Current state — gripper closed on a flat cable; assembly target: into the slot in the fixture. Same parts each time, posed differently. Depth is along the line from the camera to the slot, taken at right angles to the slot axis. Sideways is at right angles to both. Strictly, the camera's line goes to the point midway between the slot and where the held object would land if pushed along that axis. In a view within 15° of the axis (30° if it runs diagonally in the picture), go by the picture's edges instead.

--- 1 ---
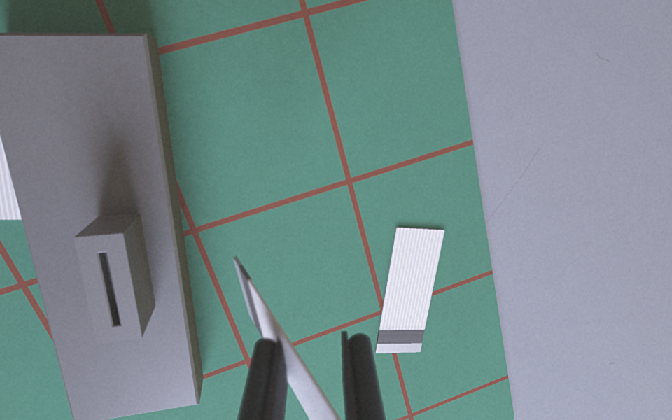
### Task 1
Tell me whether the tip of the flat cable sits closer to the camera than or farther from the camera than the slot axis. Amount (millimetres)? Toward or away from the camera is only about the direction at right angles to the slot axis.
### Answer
closer, 12.2 mm

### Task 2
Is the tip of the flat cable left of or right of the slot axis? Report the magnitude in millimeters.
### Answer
right, 29.1 mm
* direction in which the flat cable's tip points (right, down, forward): [-0.50, -0.40, 0.77]
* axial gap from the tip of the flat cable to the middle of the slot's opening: 5.0 mm

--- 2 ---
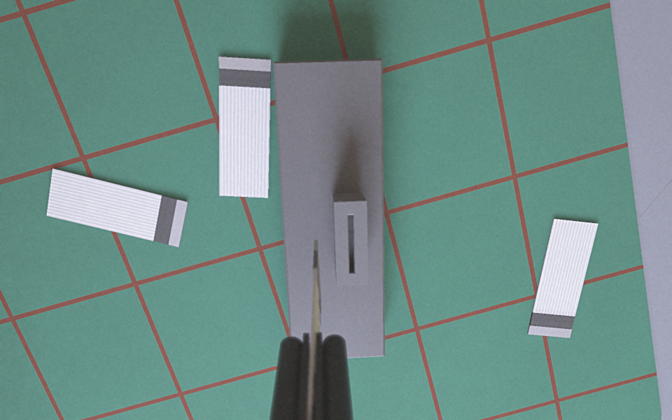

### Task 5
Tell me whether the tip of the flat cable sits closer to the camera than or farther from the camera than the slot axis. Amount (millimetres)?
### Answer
closer, 3.7 mm

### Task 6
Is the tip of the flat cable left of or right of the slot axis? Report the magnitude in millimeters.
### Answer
left, 10.2 mm
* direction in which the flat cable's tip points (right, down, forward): [-0.02, -0.55, 0.83]
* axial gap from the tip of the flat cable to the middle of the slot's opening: 29.8 mm

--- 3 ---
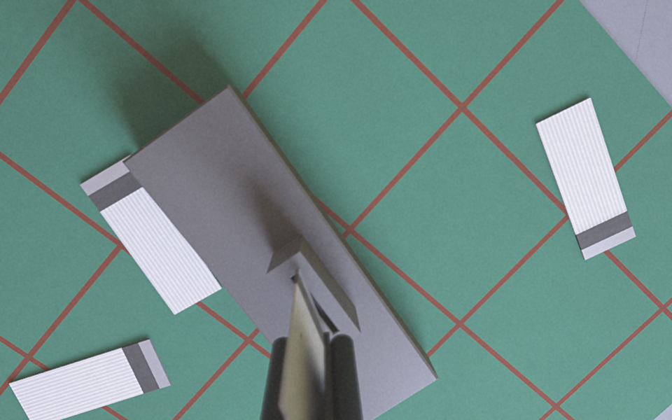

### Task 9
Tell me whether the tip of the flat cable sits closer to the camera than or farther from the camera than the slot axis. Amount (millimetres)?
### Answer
closer, 1.5 mm

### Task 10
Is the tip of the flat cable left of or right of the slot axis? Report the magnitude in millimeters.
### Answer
left, 1.1 mm
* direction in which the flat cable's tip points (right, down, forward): [-0.05, -0.21, 0.98]
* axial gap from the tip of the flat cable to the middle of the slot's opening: 0.2 mm

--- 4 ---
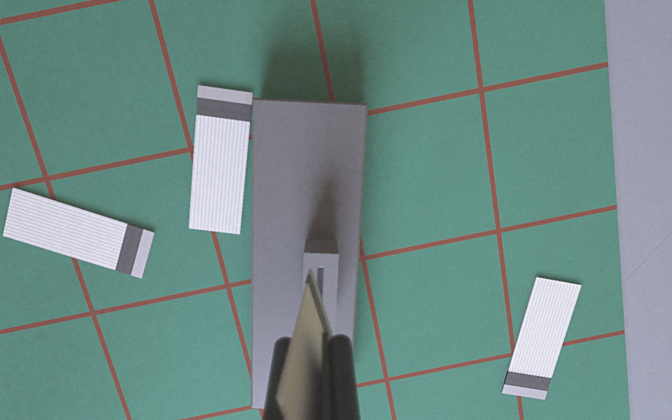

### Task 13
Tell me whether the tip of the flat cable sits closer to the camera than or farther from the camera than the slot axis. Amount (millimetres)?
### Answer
closer, 6.5 mm

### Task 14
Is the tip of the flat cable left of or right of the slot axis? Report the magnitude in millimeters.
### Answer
right, 0.4 mm
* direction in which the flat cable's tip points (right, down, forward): [0.02, -0.19, 0.98]
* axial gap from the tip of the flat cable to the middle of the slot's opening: 17.5 mm

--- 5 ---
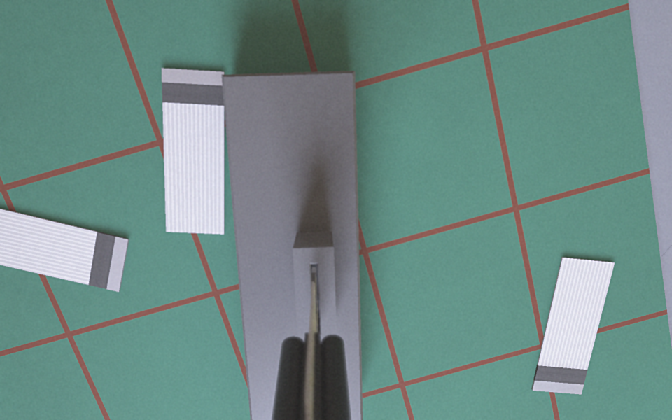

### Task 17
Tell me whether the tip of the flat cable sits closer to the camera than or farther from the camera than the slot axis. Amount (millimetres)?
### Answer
0.0 mm

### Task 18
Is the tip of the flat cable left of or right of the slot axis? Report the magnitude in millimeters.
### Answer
0.0 mm
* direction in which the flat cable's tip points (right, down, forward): [-0.04, -0.19, 0.98]
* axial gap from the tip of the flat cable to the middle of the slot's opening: 1.3 mm

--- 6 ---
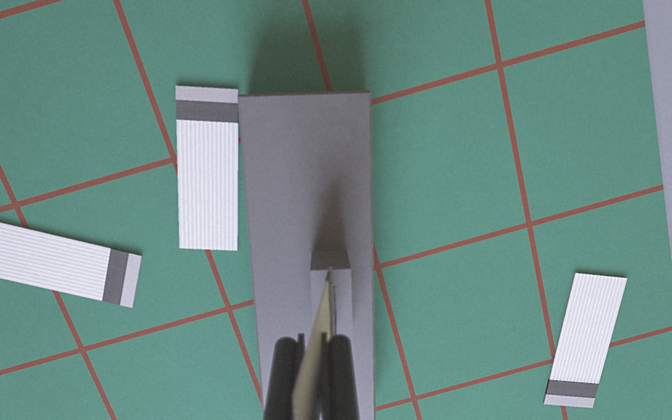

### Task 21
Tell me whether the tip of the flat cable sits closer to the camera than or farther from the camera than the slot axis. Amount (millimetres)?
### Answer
closer, 5.8 mm
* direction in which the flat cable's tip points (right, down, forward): [0.08, -0.20, 0.98]
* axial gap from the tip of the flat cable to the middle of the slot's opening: 0.2 mm

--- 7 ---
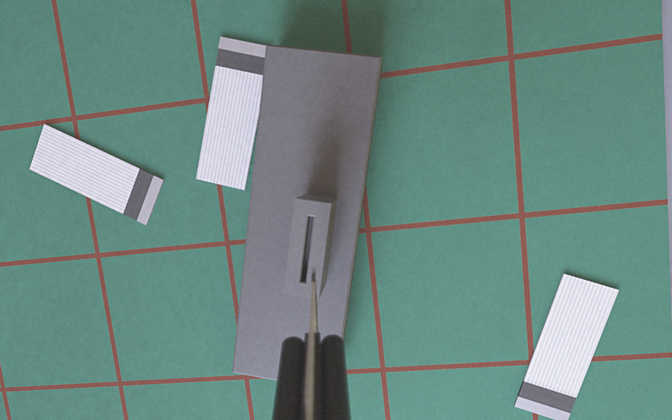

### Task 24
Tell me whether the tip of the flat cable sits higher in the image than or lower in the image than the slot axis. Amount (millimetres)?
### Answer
lower, 11.2 mm

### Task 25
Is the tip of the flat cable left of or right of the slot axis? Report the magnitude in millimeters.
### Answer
right, 4.3 mm
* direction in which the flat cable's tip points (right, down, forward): [-0.04, -0.19, 0.98]
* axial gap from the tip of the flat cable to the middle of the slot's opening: 11.6 mm
